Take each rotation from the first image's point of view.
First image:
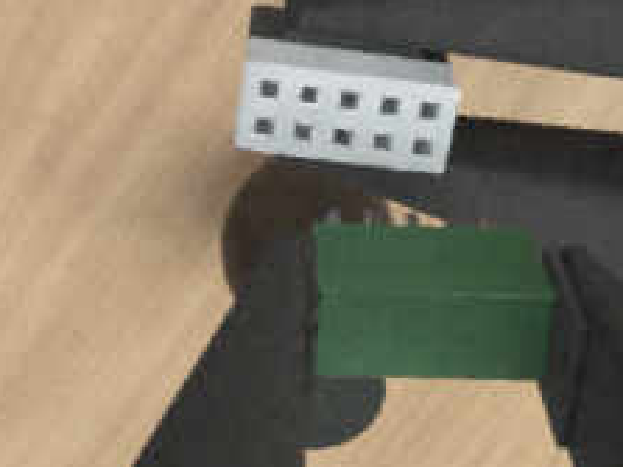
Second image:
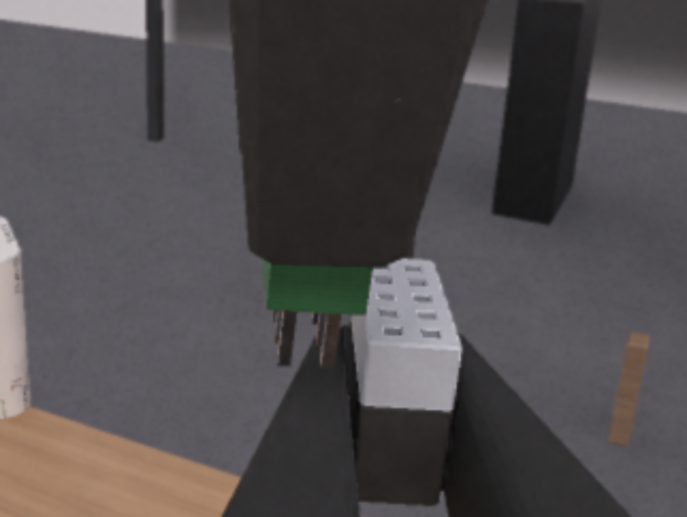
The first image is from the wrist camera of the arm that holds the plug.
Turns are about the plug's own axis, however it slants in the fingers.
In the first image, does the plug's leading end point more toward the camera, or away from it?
Away
